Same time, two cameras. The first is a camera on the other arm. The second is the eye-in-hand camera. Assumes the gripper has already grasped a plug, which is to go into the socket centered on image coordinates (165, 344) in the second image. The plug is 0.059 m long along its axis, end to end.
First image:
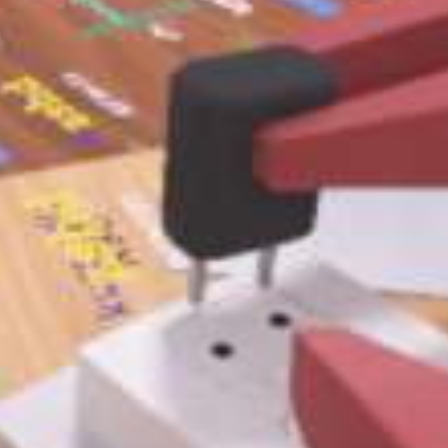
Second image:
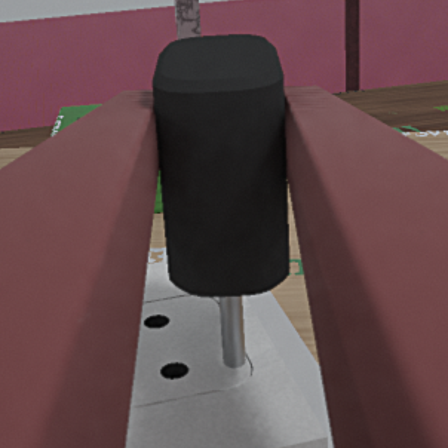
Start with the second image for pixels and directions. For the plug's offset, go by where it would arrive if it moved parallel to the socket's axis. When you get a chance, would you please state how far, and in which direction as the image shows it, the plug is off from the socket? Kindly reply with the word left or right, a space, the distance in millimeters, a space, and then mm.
right 14 mm
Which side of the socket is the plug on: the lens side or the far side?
the lens side
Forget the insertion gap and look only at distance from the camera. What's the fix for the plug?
Move it away from the camera.
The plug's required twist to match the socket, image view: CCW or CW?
CCW
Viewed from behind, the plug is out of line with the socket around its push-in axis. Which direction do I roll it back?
Counterclockwise
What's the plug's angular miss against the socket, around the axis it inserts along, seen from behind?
14.4 degrees clockwise
